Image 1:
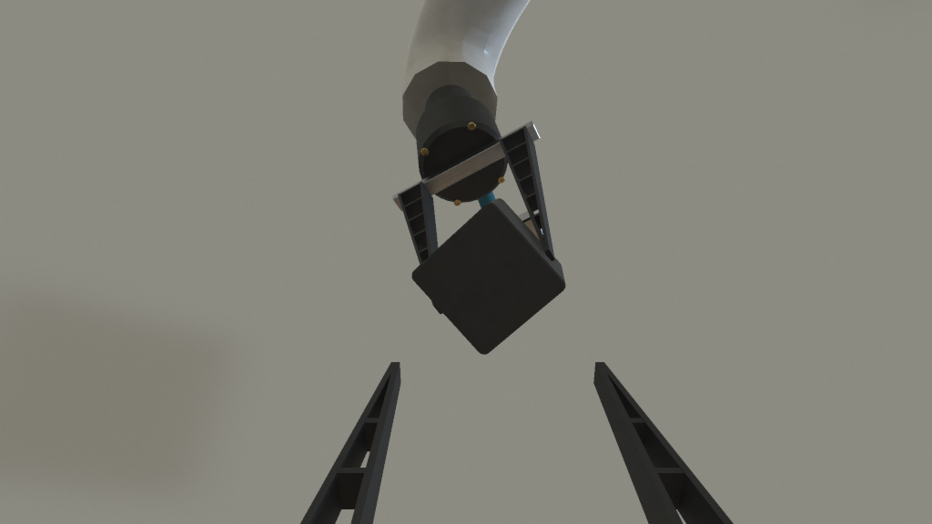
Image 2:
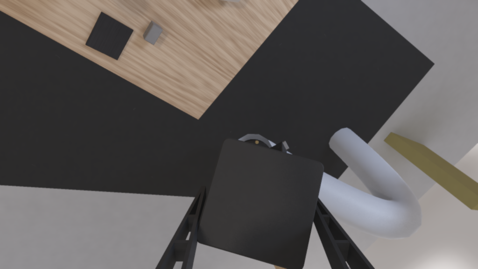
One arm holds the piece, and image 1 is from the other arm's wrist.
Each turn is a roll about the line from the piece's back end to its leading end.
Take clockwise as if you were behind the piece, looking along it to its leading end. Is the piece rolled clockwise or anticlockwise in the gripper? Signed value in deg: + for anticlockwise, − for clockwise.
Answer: -15
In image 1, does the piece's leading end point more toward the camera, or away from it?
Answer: Toward
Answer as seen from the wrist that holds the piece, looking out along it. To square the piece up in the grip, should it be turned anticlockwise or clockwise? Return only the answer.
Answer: Anticlockwise
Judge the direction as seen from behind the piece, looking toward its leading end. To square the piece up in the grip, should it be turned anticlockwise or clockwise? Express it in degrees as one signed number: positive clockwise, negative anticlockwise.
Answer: -15
